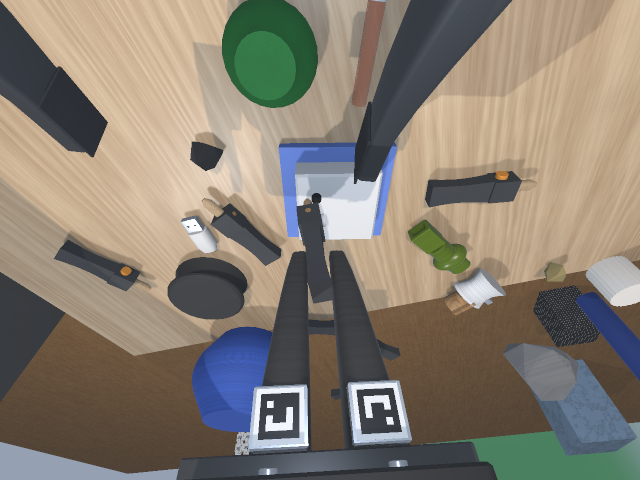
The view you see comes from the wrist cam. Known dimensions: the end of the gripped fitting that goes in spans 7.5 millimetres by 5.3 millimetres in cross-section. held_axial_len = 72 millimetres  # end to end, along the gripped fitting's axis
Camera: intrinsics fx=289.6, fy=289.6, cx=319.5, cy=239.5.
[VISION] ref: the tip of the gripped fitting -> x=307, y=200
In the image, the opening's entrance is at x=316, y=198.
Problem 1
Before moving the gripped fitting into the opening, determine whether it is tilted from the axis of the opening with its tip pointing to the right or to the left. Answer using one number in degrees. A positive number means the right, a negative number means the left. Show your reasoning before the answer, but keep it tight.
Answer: Tip at x=307, y=200
50 mm back along its center line: x=316, y=256
If it were straight, that would be at x=306, y=257
The difference has a component of 9.9 px to the right
At about 1.97 px/mm, that's 9.9 / 1.97 = 5.0 mm
Its back end leans asin(5.0 / 50) = 6° that way, so its tip points to the left
=> -6
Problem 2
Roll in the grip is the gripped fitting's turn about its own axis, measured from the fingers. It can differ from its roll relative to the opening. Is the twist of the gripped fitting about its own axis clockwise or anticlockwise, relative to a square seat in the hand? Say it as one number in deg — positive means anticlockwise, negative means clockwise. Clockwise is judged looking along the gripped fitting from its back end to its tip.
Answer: 9
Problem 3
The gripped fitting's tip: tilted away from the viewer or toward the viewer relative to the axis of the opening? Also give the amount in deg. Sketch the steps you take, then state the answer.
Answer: If it were straight, the gripped fitting would be seen about 35° from end-on
It's seen about 35° from end-on
Its back end leans 35 - 35 = 0°
=> 0 degrees
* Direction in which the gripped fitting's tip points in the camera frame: [-0.12, -0.67, 0.73]
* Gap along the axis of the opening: 1.7 mm
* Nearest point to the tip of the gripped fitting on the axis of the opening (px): x=316, y=200
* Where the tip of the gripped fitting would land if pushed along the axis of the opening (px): x=307, y=199
